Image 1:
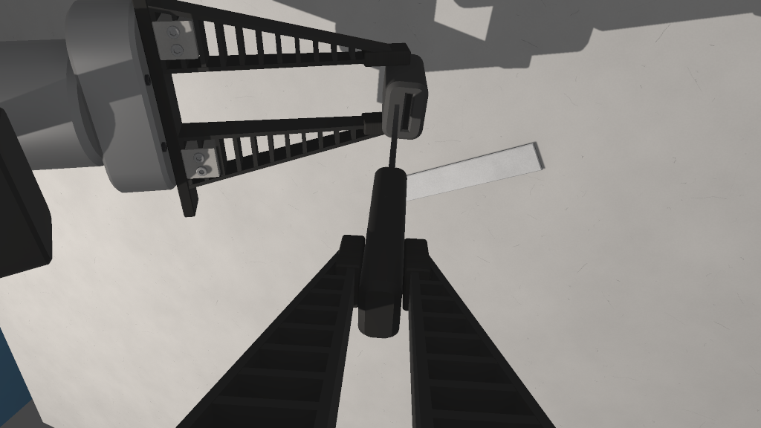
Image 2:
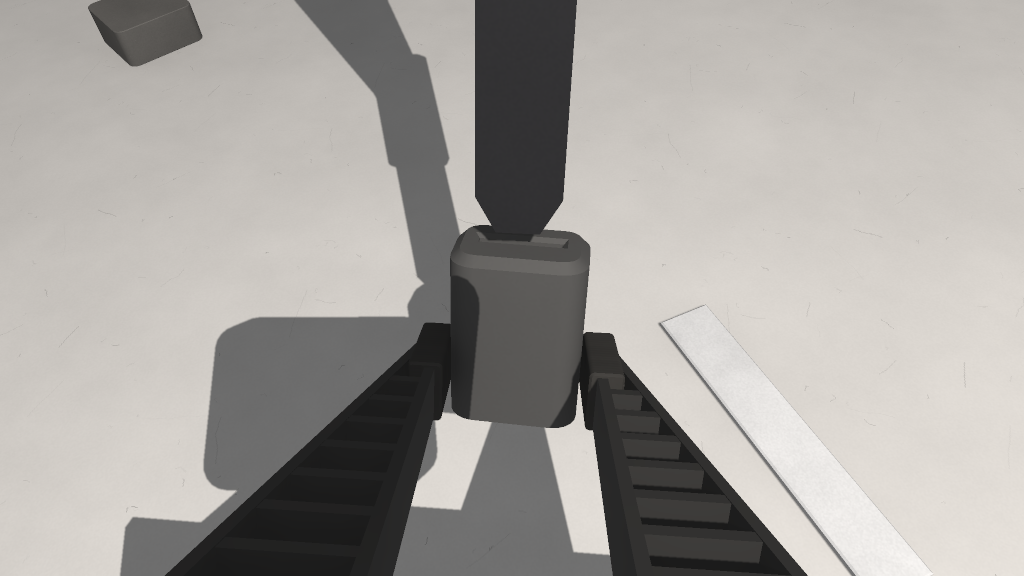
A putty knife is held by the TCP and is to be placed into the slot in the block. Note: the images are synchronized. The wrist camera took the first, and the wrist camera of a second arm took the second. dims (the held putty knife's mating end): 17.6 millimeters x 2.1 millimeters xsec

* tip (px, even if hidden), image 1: [396, 115]
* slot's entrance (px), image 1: [407, 112]
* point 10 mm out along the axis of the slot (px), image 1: [408, 122]
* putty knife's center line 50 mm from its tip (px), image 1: [391, 169]
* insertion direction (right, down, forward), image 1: [0.02, -0.58, 0.81]
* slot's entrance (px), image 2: [521, 240]
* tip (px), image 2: [517, 232]
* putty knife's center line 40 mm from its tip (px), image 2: [524, 30]
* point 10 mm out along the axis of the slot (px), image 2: [522, 196]
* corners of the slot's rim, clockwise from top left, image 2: [479, 234], [564, 240], [563, 246], [477, 239]
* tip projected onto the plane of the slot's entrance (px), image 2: [517, 250]
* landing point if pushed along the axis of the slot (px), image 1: [396, 111]

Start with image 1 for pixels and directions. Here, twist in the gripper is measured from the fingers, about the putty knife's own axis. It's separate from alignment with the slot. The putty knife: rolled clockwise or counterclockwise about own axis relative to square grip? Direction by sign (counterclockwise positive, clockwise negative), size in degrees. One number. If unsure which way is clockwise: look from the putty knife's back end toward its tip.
0

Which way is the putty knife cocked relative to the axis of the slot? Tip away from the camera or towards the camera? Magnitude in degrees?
away, 1°

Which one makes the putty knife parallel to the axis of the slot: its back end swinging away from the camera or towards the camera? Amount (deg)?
away, 1°

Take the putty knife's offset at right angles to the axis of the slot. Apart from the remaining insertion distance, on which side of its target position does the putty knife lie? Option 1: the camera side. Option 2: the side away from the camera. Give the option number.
1

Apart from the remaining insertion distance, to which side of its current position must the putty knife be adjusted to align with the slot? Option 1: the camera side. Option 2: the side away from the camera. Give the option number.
2

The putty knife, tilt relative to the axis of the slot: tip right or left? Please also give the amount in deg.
right, 3°

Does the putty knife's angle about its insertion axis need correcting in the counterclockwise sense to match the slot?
No.
